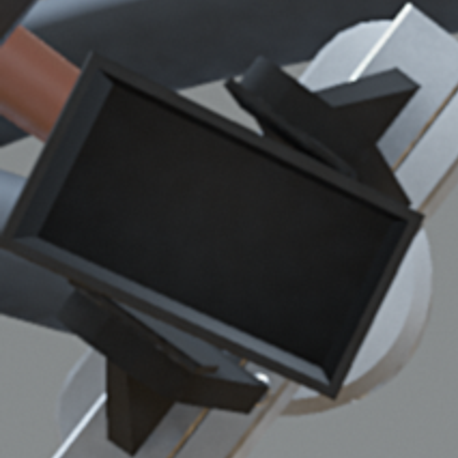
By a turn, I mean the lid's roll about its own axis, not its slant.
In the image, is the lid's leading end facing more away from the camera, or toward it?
Toward
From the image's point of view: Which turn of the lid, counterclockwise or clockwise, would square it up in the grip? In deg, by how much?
Clockwise, 11 degrees
